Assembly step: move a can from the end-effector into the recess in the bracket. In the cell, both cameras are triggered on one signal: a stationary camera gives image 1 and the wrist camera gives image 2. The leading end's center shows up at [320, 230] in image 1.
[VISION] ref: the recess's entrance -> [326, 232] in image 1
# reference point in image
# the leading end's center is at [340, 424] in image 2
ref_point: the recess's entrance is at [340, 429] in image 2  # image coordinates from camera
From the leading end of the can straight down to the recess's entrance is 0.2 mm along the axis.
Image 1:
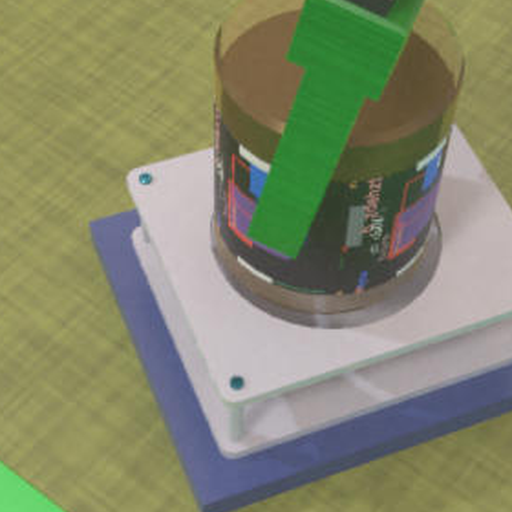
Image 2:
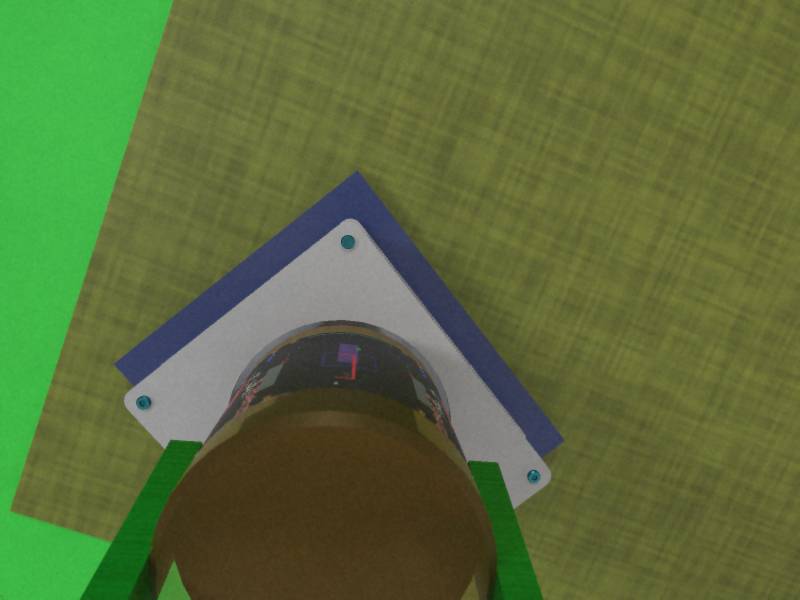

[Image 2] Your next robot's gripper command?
It's lined up and straight, so slide it straight in.

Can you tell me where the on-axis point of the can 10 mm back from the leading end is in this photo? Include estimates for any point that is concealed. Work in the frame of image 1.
[322, 209]

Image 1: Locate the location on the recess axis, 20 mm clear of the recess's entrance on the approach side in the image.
[330, 190]

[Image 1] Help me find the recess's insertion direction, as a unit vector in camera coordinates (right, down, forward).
[-0.05, 0.60, 0.80]

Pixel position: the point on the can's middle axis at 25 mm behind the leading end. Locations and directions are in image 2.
[337, 459]

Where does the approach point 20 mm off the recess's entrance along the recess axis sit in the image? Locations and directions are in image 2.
[337, 457]

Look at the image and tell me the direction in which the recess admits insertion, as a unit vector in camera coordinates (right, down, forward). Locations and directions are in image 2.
[-0.07, -0.17, 0.98]

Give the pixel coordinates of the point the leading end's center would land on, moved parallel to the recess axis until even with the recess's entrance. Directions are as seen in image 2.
[340, 424]

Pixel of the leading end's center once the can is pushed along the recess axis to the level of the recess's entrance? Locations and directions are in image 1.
[320, 230]
